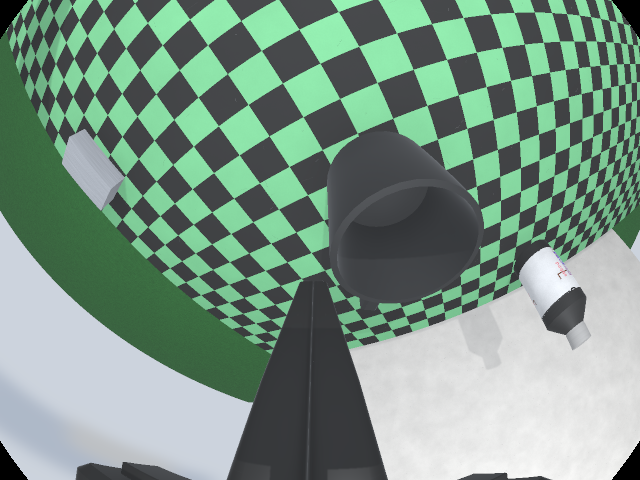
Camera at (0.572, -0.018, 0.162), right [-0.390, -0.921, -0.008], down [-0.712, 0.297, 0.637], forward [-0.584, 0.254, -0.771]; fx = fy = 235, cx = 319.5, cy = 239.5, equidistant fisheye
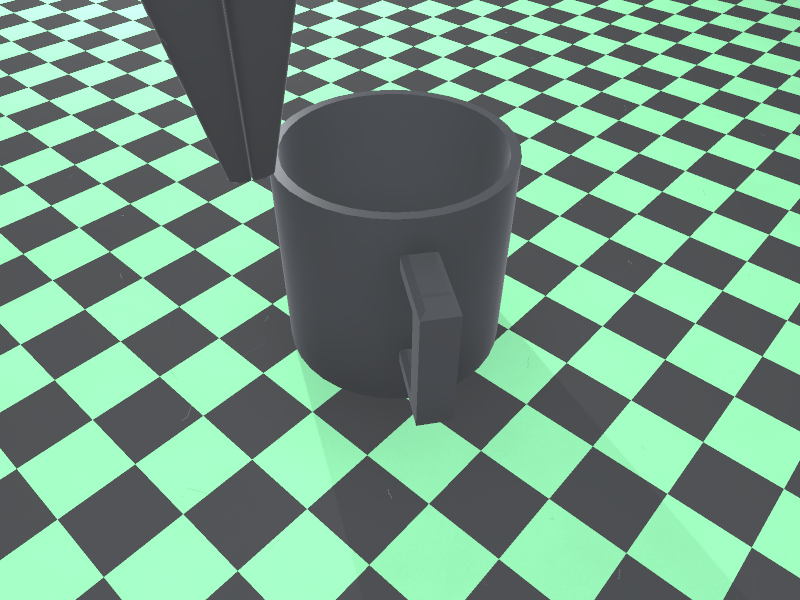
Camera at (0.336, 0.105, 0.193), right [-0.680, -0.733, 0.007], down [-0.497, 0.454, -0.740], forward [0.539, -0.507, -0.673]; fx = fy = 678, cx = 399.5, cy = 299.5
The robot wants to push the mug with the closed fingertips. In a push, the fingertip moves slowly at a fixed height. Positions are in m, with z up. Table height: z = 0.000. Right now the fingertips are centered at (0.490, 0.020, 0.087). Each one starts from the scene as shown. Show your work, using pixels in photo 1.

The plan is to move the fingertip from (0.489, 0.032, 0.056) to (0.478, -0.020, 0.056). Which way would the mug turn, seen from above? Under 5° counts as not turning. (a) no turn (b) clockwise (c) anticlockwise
Center of mass: (388, 213)
Path: (297, 250) to (385, 238)
Looking along the push, its line passes 0.001 m right of the center of mass.
That leaves almost no lever to turn it.
Answer: a

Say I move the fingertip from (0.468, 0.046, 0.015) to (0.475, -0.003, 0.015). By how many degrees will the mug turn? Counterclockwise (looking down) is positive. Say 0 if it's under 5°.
Center of mass: (388, 213)
Path: (298, 239) to (353, 213)
The line of the push goes through the center of mass.
That leaves almost no lever to turn it.
Answer: 0
